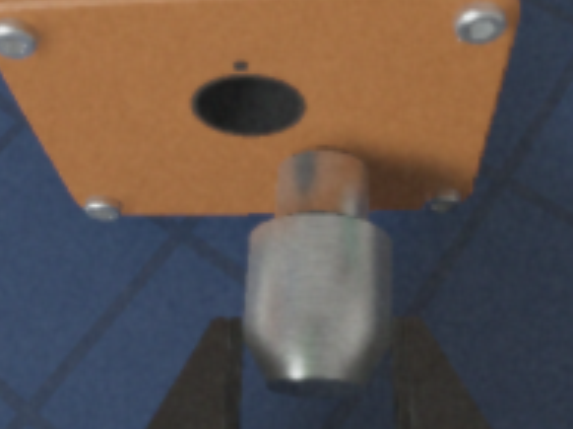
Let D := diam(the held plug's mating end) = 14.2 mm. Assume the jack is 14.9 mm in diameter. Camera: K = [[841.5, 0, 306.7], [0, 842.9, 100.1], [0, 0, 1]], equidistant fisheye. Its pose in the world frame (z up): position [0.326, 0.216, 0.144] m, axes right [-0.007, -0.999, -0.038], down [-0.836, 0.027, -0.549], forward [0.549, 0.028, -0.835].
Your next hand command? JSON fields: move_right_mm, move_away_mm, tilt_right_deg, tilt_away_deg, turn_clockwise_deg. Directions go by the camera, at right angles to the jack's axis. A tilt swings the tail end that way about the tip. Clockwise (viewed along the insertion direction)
{"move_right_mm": -11.3, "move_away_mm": -14.8, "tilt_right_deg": 3, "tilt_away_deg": -1, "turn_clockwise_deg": 0}
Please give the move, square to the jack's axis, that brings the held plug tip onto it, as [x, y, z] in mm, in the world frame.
[0.0, 10.4, 15.4]
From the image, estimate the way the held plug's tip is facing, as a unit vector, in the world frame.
[1.00, -0.05, 0.01]
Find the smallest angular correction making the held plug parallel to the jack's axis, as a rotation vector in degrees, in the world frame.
[0, 1, 3]
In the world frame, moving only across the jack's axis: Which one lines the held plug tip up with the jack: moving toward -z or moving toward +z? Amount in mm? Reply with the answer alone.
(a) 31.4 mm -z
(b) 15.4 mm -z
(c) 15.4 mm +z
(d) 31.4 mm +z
c
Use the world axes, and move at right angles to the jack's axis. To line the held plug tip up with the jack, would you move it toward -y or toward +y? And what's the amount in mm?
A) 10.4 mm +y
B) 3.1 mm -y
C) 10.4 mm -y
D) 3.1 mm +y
A
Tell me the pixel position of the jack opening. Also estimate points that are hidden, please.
[248, 107]
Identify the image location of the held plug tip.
[323, 160]
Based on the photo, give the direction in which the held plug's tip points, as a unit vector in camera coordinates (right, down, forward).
[0.04, -0.84, 0.53]
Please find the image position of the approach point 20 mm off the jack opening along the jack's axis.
[244, 236]
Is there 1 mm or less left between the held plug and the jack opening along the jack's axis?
Yes
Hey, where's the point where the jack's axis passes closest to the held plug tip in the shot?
[248, 109]
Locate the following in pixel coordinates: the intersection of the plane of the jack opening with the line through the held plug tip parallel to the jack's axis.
[323, 158]
